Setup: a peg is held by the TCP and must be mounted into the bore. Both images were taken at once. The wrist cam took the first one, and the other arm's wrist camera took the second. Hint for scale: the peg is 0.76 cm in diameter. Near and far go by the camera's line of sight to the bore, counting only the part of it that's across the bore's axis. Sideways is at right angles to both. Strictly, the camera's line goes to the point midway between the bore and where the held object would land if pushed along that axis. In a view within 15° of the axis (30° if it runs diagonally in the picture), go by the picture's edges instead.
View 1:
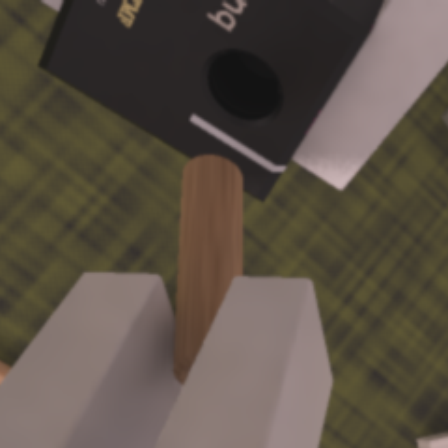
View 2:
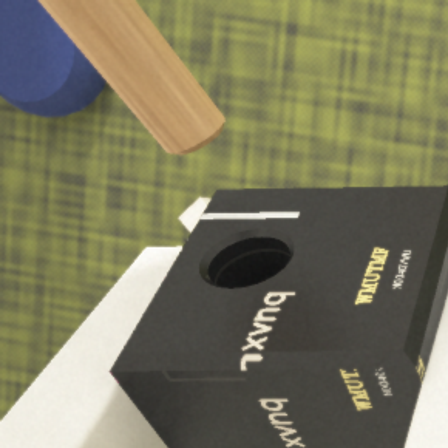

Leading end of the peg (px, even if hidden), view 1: (213, 173)
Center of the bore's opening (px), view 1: (242, 89)
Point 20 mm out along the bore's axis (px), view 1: (199, 159)
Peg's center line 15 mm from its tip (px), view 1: (211, 254)
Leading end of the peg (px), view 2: (199, 139)
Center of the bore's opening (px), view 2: (247, 257)
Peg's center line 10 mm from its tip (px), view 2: (137, 61)
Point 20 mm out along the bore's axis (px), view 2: (175, 115)
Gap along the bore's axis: 13.6 mm
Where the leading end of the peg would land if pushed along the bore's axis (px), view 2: (244, 230)
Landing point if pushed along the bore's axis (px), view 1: (240, 126)
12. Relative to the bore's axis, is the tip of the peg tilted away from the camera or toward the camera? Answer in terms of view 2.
Toward
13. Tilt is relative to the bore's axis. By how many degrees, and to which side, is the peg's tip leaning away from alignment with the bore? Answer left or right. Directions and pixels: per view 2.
13 degrees, right
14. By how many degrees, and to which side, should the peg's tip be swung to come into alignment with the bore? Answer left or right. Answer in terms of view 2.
13 degrees, left
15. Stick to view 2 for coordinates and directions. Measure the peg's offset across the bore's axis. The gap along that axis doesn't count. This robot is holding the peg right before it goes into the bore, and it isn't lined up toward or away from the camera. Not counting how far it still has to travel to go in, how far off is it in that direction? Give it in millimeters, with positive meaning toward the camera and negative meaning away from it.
-5.7 mm
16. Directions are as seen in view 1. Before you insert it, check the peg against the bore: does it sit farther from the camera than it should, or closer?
Farther
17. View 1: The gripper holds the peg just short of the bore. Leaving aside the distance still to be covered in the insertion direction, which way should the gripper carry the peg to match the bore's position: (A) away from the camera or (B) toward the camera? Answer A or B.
B
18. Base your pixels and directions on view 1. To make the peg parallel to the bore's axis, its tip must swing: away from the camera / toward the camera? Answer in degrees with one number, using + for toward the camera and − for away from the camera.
-2
